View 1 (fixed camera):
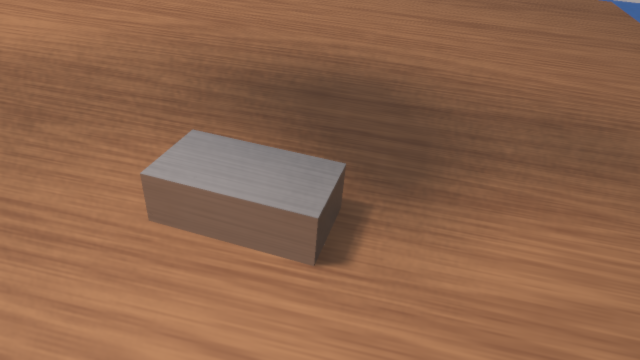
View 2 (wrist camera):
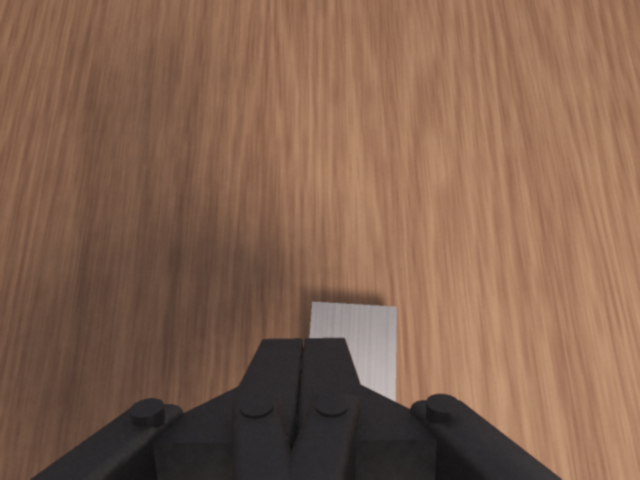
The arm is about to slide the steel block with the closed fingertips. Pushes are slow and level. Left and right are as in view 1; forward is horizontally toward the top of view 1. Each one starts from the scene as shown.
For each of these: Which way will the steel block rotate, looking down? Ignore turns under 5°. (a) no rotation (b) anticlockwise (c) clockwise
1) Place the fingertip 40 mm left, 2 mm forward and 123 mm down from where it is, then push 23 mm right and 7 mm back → a
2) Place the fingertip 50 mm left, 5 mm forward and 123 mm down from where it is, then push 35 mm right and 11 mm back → a
